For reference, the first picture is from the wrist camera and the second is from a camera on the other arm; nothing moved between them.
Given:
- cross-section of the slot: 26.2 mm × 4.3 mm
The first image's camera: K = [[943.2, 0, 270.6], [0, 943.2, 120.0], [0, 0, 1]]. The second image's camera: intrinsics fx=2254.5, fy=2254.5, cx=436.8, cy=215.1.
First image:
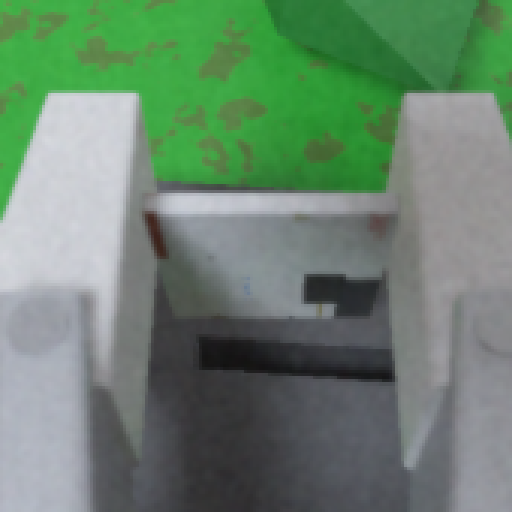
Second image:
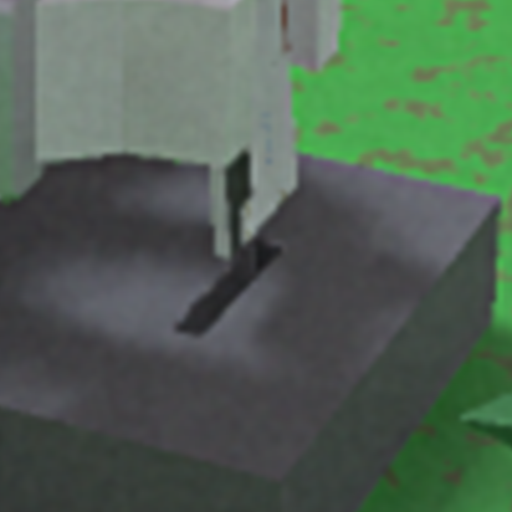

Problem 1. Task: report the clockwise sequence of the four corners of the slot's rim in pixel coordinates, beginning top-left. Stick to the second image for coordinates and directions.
(256, 239), (284, 245), (201, 336), (171, 328)

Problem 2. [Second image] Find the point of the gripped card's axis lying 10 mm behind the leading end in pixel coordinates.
(253, 153)

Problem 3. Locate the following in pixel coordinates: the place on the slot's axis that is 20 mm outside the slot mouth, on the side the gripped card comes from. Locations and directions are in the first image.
(308, 294)

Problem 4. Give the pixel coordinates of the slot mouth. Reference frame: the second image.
(229, 285)

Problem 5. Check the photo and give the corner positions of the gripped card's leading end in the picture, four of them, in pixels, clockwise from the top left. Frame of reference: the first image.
(175, 302), (369, 302), (370, 318), (174, 318)

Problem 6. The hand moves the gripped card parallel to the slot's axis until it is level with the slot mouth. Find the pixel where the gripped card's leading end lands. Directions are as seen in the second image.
(258, 277)

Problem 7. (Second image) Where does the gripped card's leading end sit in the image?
(258, 220)

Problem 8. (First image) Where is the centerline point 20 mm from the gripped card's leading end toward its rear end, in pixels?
(271, 250)

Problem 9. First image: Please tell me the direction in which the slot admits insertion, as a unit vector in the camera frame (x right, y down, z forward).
[-0.03, 0.57, 0.82]

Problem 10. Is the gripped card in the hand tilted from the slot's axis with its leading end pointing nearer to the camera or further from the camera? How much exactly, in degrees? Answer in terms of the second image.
Nearer, 4°

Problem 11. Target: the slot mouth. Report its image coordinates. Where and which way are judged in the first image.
(298, 358)

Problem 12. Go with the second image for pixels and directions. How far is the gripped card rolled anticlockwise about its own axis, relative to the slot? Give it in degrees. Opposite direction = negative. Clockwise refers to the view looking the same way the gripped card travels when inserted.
+3

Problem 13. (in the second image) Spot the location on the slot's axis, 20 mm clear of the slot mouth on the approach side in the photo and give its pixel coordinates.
(228, 157)

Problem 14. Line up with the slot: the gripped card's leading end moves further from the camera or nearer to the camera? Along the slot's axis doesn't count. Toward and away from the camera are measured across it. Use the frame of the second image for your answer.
Nearer

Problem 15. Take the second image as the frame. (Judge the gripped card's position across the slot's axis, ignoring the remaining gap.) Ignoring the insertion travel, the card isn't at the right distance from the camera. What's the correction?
Bring it closer to the camera.

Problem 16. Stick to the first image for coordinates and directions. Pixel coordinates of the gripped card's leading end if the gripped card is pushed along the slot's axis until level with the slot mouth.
(269, 338)

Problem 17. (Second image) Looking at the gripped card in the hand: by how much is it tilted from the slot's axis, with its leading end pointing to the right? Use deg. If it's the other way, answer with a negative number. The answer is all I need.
+4

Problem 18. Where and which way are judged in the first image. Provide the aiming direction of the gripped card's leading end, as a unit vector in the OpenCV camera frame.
[0.01, 0.49, 0.87]

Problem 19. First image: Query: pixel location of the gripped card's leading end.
(272, 310)
